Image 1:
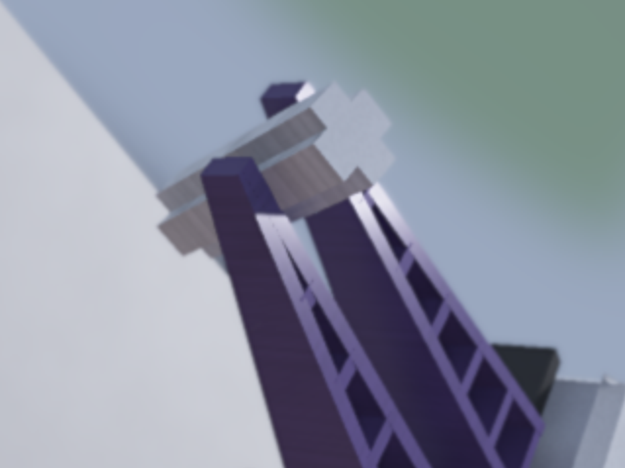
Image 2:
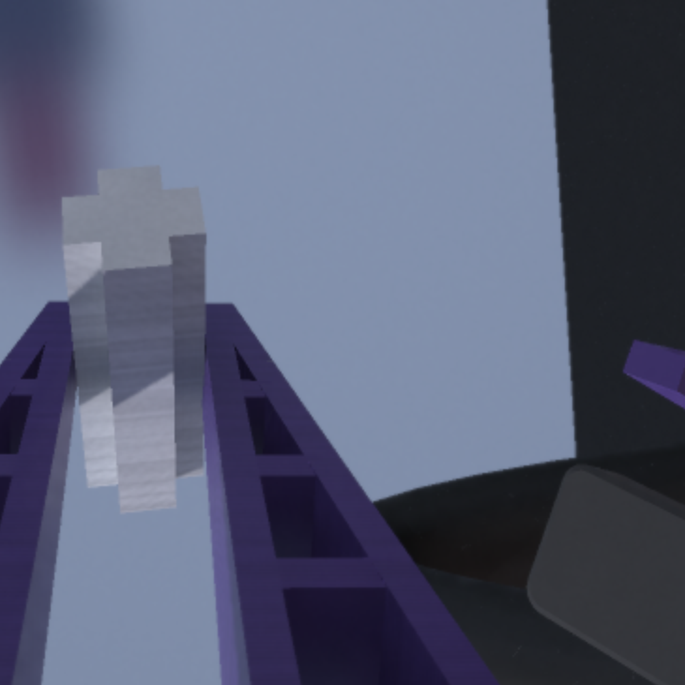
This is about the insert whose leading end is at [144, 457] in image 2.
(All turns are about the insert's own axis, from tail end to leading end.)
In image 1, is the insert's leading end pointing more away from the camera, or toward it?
toward

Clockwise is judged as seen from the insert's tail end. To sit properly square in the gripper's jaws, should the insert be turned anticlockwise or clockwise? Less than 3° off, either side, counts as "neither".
clockwise
